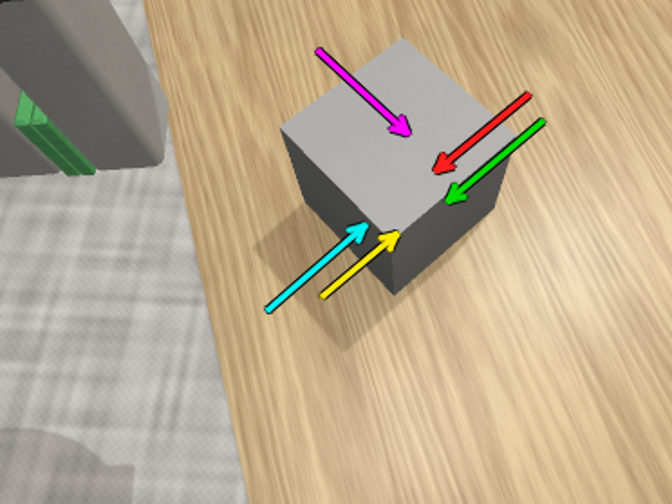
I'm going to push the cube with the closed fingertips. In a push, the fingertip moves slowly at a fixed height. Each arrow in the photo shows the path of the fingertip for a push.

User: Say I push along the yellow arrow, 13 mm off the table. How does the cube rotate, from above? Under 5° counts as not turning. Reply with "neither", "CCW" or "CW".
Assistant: CCW
